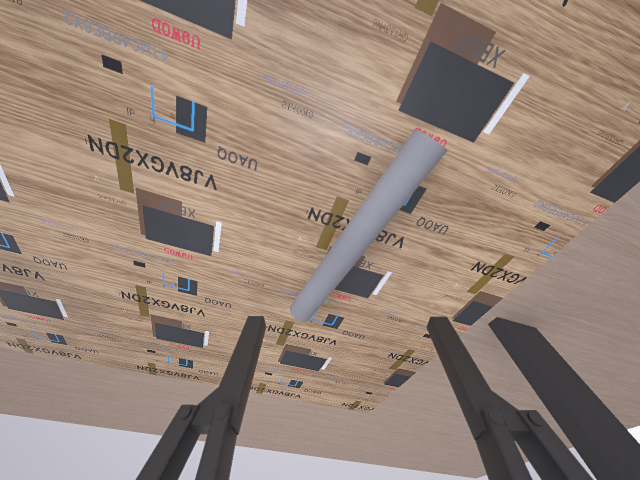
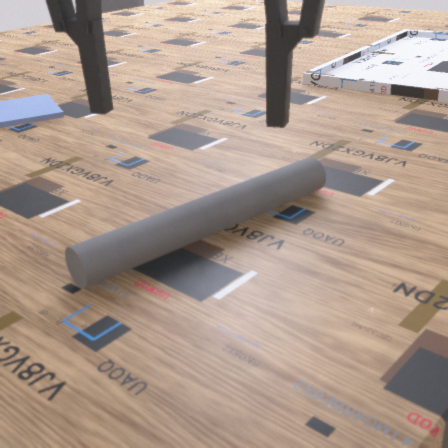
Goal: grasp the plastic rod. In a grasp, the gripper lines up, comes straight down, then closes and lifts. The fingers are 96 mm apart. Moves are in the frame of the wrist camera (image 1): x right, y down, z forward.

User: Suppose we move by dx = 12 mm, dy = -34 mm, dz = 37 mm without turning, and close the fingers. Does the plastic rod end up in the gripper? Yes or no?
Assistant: No
